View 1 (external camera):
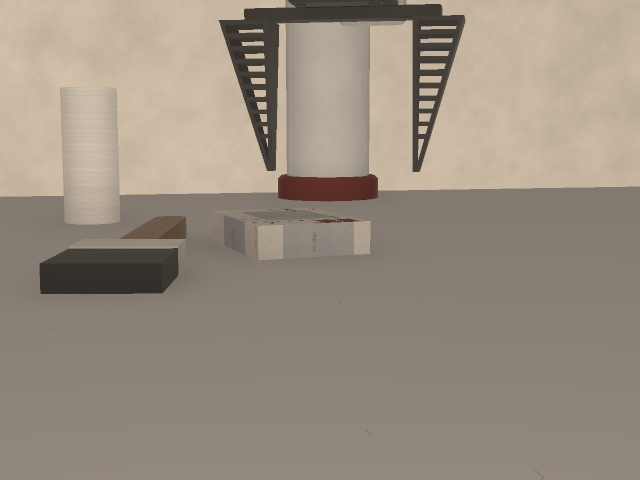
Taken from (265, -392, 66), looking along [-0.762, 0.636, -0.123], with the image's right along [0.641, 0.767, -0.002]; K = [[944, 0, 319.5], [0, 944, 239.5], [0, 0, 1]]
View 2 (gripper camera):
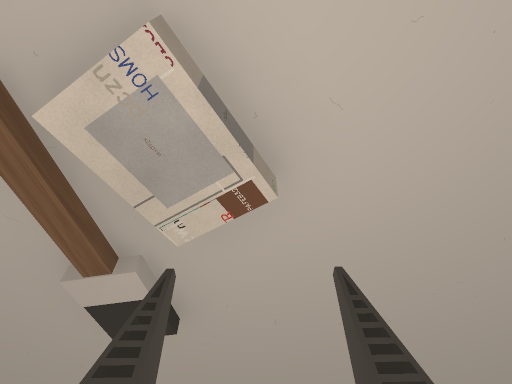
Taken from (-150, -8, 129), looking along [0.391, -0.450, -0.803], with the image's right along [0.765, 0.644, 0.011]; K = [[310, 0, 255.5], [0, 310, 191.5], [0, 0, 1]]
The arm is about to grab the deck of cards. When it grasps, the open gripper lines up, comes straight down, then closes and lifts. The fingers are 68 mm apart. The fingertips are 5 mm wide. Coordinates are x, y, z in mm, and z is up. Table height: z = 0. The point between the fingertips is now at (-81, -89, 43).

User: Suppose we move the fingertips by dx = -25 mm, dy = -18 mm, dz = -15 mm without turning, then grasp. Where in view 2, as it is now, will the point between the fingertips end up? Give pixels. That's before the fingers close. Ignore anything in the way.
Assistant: (188, 242)

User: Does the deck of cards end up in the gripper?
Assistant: No

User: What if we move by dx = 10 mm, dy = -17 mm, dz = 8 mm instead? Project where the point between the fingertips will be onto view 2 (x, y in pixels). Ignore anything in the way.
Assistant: (246, 313)
